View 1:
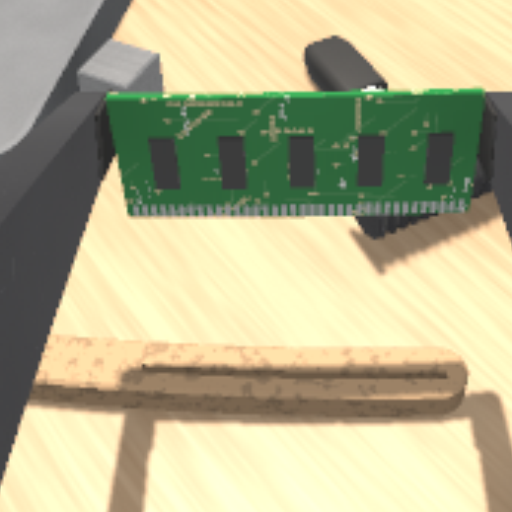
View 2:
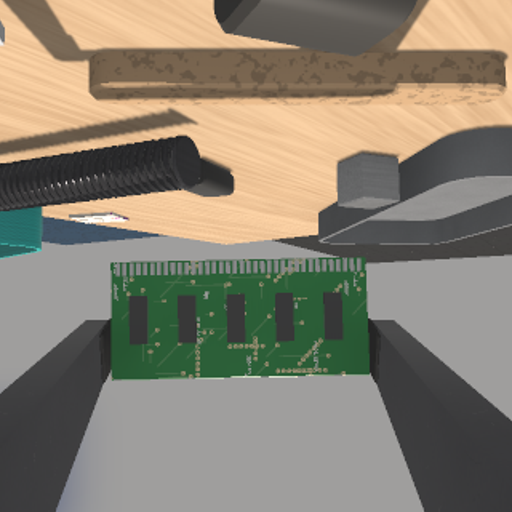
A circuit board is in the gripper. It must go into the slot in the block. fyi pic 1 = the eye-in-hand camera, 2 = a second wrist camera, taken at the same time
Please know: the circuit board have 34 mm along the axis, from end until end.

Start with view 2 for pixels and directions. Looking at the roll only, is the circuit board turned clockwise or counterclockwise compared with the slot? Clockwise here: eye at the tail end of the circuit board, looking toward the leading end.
counterclockwise
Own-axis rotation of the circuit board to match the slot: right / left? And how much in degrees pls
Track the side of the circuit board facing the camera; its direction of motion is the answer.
right, 1.8°
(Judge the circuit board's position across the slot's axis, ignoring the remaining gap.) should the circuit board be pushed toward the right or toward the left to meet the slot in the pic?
toward the right
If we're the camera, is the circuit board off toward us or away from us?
away from us
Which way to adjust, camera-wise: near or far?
Near.
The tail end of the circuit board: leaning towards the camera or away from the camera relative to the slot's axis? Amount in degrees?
away, 1.3°
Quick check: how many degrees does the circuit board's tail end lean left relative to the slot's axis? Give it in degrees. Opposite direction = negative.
-0.7
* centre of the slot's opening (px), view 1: (293, 374)
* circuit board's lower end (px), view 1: (298, 214)
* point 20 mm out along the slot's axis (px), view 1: (292, 328)
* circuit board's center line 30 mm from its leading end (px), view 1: (295, 109)
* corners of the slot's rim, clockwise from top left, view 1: (145, 364), (443, 371), (443, 378), (144, 372)
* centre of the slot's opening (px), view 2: (241, 95)
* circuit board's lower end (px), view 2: (238, 259)
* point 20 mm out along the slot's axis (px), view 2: (242, 164)
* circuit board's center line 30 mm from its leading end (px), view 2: (240, 363)
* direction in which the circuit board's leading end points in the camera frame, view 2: [-0.02, -1.00, 0.09]
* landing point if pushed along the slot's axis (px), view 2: (236, 110)
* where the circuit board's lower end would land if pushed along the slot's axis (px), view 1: (299, 333)
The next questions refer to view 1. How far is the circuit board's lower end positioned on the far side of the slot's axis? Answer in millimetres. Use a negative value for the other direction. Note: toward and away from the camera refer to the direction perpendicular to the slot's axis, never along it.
12.4
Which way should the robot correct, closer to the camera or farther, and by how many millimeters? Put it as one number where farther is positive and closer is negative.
-12.4 mm
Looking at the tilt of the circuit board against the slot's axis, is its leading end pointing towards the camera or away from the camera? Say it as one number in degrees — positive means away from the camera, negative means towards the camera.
-1.3
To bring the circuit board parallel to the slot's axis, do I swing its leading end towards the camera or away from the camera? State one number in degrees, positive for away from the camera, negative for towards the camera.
1.3
